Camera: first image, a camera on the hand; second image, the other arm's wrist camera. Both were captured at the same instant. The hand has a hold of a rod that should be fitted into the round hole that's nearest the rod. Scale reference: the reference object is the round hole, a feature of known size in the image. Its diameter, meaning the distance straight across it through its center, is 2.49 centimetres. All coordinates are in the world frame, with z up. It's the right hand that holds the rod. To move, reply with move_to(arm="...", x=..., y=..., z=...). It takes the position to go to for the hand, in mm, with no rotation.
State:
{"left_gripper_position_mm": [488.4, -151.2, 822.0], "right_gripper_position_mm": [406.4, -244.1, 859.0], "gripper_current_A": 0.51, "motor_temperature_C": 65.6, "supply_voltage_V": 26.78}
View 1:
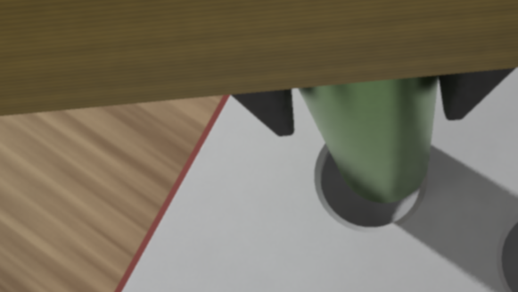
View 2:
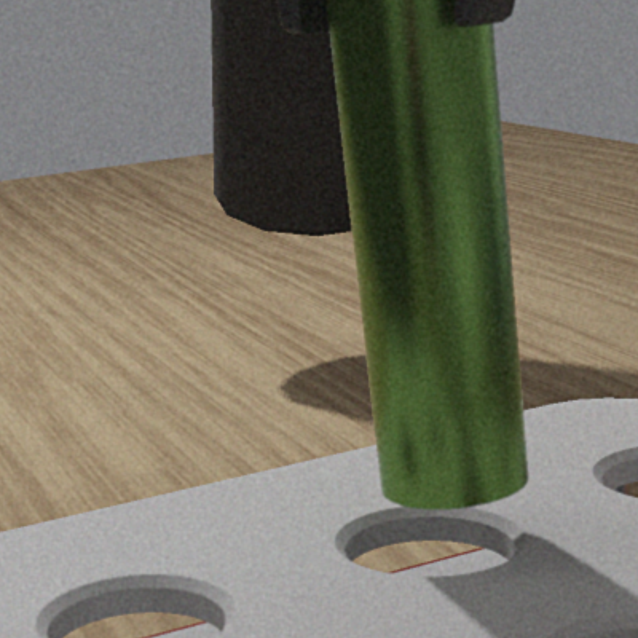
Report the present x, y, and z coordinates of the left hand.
[488.4, -151.2, 822.0]
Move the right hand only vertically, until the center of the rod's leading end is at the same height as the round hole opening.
move_to(arm="right", x=406.4, y=-244.1, z=850.4)
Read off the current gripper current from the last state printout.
0.51 A
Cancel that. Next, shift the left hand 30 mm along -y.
move_to(arm="left", x=488.4, y=-181.2, z=822.0)
